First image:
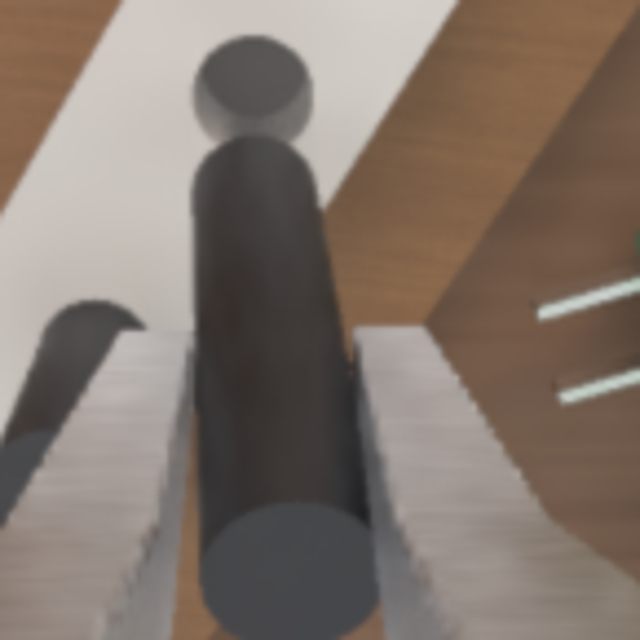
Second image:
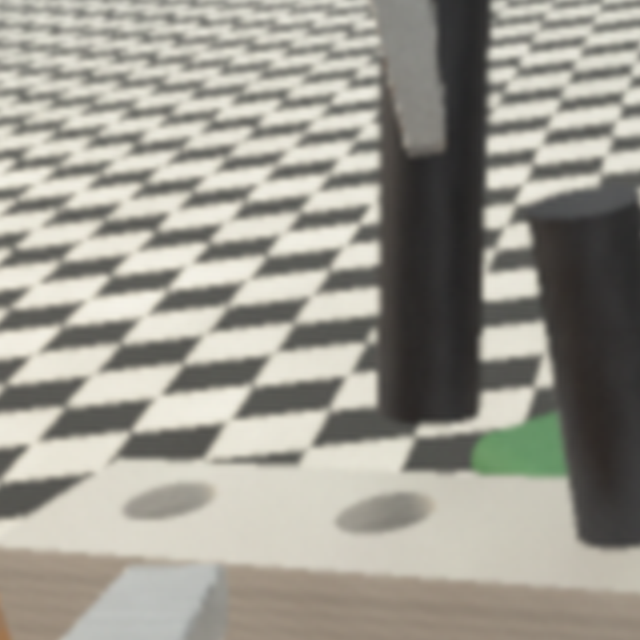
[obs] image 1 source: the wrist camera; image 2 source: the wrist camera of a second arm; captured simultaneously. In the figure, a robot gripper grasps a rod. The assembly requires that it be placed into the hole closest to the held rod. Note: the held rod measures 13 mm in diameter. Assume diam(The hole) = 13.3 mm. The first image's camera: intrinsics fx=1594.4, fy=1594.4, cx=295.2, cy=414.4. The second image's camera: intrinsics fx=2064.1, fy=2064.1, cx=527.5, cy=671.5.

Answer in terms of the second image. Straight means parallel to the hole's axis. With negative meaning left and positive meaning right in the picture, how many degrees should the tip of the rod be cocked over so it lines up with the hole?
11°
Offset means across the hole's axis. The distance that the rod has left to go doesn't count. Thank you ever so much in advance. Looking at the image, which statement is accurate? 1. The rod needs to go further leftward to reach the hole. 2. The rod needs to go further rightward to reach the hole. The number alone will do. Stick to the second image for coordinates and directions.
1
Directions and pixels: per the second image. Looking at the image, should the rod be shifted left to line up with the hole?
Yes
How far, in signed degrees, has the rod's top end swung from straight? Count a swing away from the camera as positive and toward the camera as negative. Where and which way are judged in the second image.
+2°
